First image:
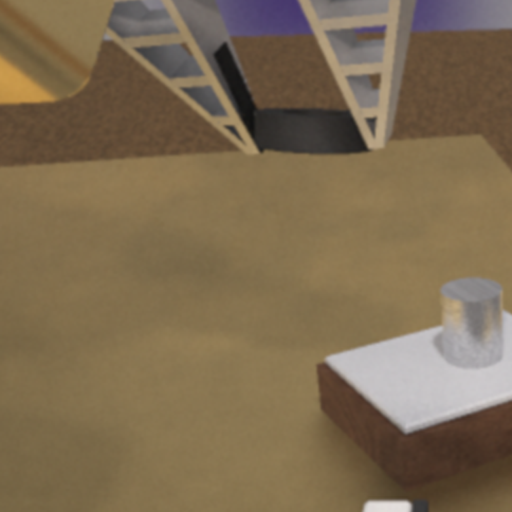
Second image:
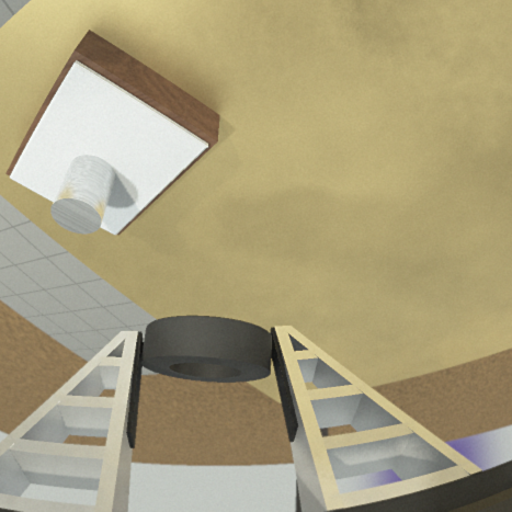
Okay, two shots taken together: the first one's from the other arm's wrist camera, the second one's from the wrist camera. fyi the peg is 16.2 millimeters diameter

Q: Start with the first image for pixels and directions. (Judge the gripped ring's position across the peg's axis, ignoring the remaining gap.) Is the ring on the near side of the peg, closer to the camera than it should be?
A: No
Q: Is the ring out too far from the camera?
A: Yes
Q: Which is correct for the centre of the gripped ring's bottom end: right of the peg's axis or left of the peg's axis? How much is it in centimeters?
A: Left, 3.82 cm
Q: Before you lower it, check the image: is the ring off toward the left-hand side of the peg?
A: Yes
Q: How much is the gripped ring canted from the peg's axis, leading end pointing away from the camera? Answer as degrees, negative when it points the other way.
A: -9
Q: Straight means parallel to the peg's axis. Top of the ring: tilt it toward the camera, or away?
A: Toward
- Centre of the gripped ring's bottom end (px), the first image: [315, 147]
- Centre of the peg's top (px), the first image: [471, 289]
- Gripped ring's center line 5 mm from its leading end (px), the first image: [315, 128]
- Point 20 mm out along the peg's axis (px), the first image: [469, 216]
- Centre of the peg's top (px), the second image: [75, 216]
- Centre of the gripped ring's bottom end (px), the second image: [208, 335]
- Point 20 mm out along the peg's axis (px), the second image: [56, 270]
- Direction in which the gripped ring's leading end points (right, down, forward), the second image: [0.10, -0.82, 0.56]
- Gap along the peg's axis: 3.42 cm
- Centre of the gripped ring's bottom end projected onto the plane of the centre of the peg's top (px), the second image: [217, 227]
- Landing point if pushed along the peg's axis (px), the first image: [327, 270]
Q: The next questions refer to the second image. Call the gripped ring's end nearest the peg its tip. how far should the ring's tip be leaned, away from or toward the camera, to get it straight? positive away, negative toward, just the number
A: +10°
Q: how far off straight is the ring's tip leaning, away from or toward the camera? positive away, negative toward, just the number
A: -10°
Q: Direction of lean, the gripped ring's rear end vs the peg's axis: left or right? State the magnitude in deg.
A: Right, 2°
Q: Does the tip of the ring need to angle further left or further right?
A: Further right
